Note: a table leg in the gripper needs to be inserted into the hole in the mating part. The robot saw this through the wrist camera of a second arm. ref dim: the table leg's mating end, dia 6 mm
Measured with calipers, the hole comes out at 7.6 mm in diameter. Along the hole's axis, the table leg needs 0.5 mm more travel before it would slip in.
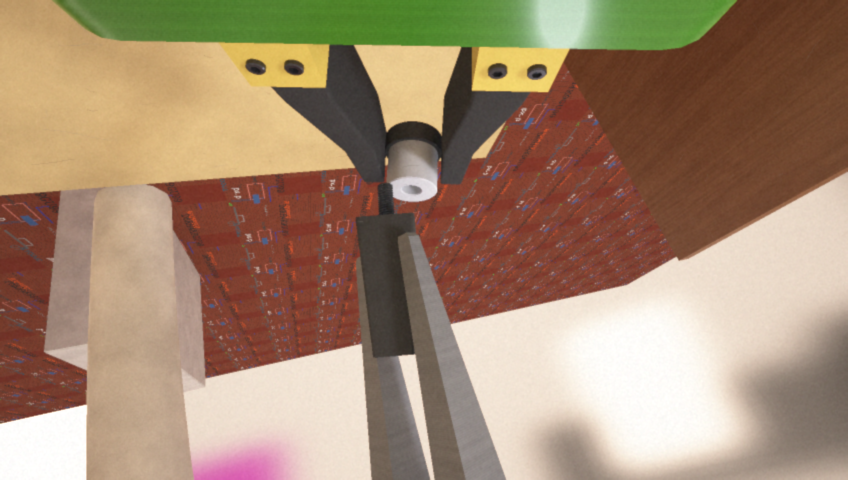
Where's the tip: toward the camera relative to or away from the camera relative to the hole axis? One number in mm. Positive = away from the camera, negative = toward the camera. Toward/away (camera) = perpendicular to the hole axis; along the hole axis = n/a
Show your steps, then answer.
Tip at [385, 185], hole at [411, 190]
Gap along the axis ≈ 0.5 mm
Pushed straight in, it lands at [385, 184]
Its miss has a component of 4.2 px toward the camera
Scale that way ≈ 1.26 px/mm
Offset = 4.2 / 1.26 = 3.3 mm
So: -3.3

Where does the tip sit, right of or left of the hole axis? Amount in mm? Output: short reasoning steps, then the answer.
Tip at [385, 185], hole at [411, 190]
Gap along the axis ≈ 0.5 mm
Pushed straight in, it lands at [385, 184]
Its miss has a component of 26.7 px left
Scale that way ≈ 2.63 px/mm
Offset = 26.7 / 2.63 = 10.2 mm
So: left, 10.2 mm

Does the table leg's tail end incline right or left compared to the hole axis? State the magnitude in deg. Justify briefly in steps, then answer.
Tip at [385, 185]
50 mm back along its center line: [392, 320]
If it were straight, that would be at [374, 318]
The difference has a component of 17.7 px right
At about 2.98 px/mm, that's 17.7 / 2.98 = 5.9 mm
Its tail end leans asin(5.9 / 50) = 7° that way, so its tip points left
So: right, 7°

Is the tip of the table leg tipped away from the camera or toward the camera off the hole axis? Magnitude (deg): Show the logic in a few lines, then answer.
Tip at [385, 185]
50 mm back along its center line: [392, 320]
If it were straight, that would be at [374, 318]
The difference has a component of 2.2 px away from the camera
At about 0.54 px/mm, that's 2.2 / 0.54 = 4.1 mm
Its tail end leans asin(4.1 / 50) = 5° that way, so its tip points toward the camera
So: toward, 5°
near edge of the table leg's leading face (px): [385, 182]
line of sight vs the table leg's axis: 66°
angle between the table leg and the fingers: 9°
